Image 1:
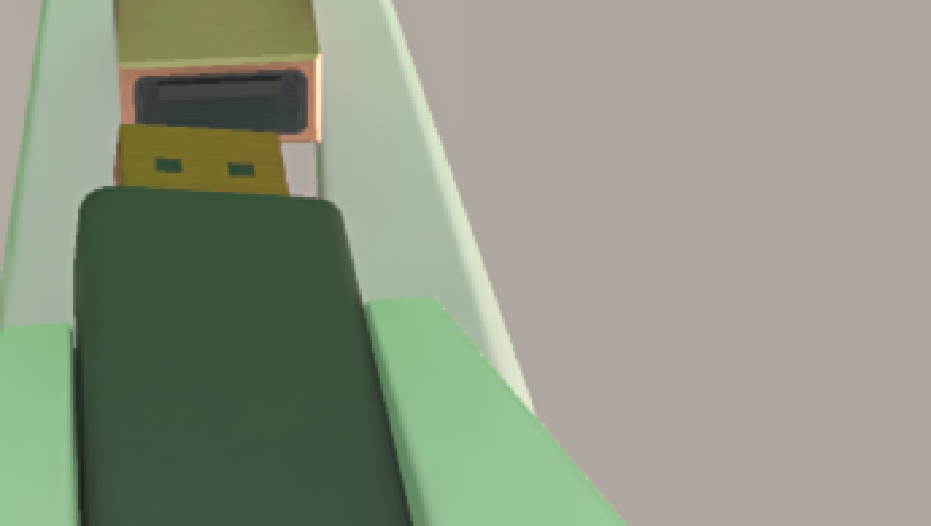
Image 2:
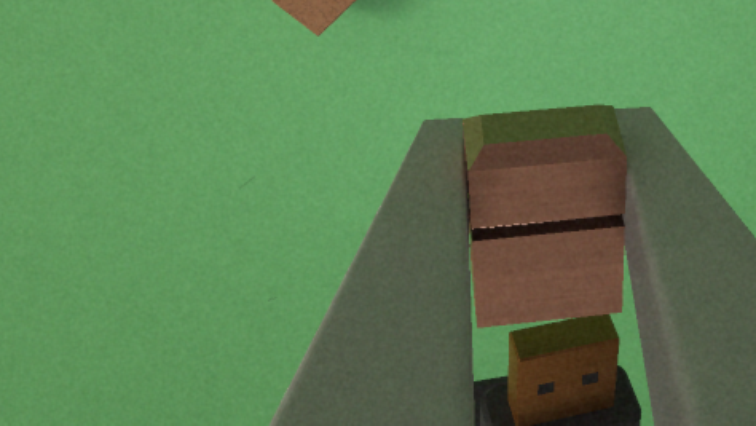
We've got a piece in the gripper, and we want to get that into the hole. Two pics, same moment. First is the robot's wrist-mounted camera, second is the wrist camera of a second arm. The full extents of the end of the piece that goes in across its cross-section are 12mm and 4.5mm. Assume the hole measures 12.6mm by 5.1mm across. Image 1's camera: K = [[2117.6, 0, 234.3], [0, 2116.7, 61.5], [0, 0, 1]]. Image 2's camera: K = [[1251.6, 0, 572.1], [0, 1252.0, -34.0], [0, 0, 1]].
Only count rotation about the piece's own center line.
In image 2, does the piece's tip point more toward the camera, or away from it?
toward
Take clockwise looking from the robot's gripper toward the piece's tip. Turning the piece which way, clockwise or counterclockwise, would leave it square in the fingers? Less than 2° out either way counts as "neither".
counterclockwise
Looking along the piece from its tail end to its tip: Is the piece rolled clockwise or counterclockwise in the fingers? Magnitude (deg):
clockwise, 9°
